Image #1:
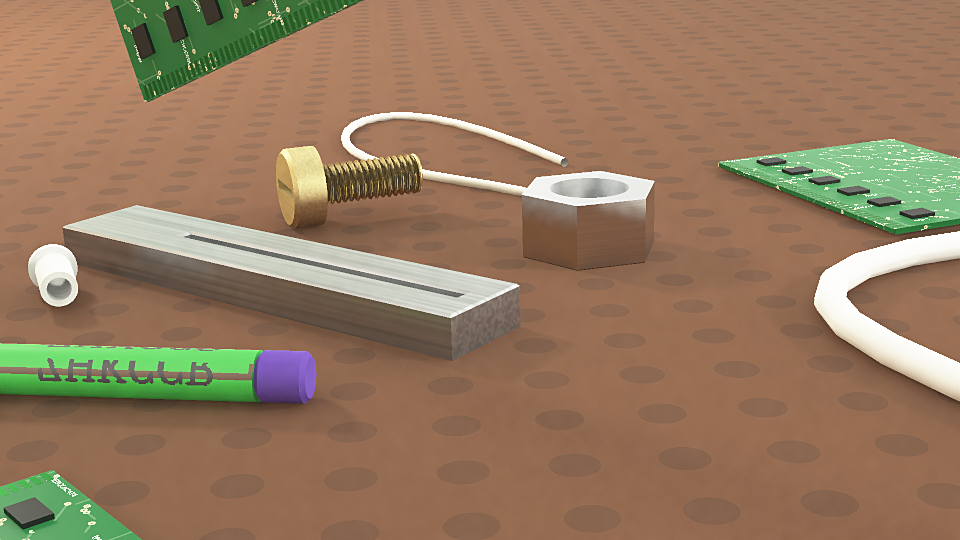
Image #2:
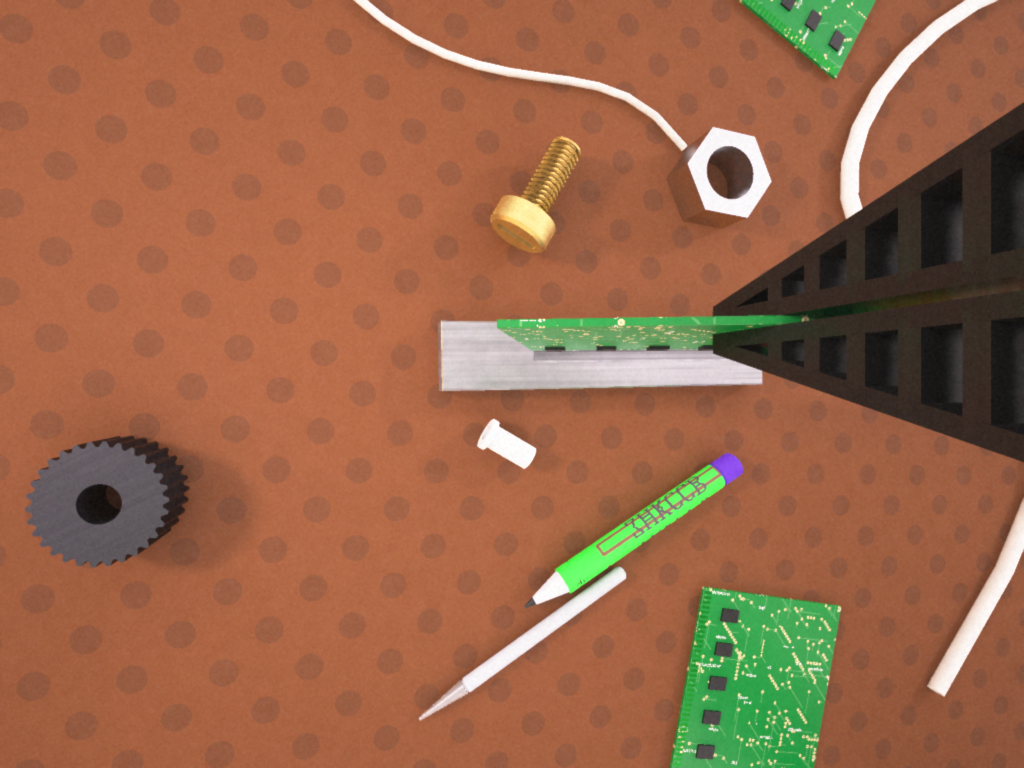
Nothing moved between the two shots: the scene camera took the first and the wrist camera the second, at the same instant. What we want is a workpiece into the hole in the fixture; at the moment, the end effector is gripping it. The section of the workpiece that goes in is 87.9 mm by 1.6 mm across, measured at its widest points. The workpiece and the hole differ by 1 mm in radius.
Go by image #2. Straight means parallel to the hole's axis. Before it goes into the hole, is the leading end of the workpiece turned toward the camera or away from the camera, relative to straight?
away
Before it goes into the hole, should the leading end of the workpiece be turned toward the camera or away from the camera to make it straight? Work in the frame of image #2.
toward
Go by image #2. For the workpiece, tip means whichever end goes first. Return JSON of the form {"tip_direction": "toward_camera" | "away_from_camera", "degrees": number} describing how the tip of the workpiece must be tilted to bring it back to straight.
{"tip_direction": "toward_camera", "degrees": 21}
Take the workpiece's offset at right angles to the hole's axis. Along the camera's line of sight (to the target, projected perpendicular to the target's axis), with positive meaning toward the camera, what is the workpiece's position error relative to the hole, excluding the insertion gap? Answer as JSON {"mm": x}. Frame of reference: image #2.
{"mm": 14}
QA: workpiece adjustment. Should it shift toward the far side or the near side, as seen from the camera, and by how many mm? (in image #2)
Far side, 14 mm
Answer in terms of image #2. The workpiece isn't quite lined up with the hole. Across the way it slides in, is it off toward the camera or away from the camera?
toward
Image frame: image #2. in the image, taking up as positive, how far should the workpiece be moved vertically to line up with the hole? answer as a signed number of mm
-2 mm
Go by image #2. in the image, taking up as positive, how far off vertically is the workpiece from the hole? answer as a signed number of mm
+2 mm
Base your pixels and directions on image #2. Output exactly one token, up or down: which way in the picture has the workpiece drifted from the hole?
up
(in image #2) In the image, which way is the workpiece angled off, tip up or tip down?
Tip down
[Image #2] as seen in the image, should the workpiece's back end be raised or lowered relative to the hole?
it should be lowered.
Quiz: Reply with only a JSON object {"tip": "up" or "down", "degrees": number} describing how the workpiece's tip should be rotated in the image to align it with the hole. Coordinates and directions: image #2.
{"tip": "up", "degrees": 3}
